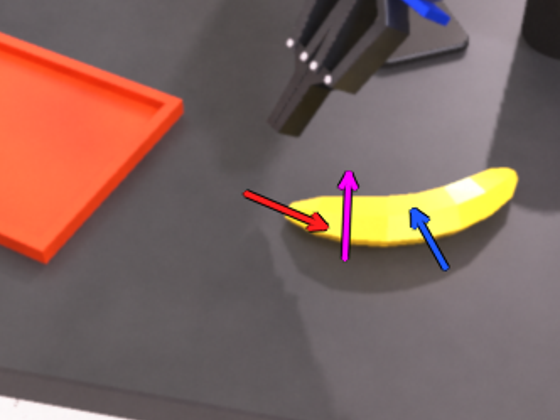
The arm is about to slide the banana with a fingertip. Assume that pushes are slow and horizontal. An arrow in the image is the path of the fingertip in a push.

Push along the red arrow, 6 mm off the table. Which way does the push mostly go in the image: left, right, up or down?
right

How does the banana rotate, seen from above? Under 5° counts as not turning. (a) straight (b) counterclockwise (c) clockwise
b
